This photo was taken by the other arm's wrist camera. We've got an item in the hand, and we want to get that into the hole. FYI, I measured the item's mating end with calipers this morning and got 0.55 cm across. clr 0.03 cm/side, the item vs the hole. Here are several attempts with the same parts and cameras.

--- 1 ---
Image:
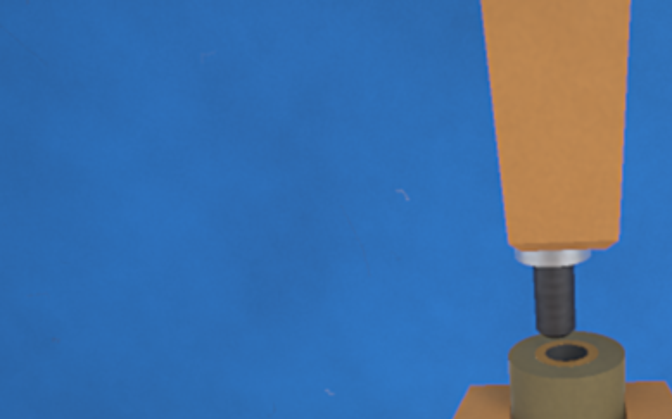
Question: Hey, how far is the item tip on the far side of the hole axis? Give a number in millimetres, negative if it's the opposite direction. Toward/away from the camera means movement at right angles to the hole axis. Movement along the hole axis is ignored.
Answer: 0
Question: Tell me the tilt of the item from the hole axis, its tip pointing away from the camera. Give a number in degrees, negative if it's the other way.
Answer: +1

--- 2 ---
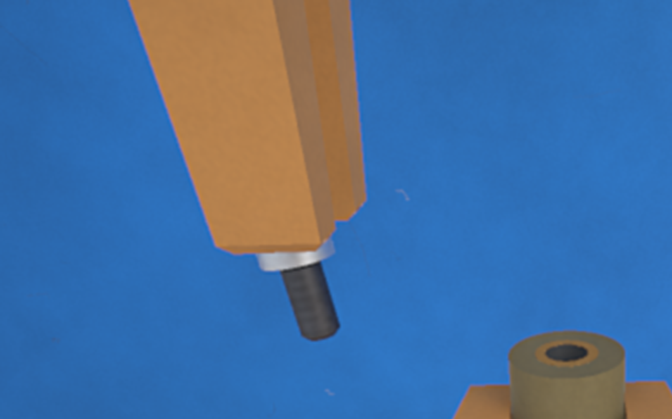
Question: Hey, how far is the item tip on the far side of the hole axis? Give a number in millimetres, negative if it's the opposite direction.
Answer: +8
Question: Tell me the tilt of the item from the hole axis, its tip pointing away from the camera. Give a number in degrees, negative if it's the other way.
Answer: -4
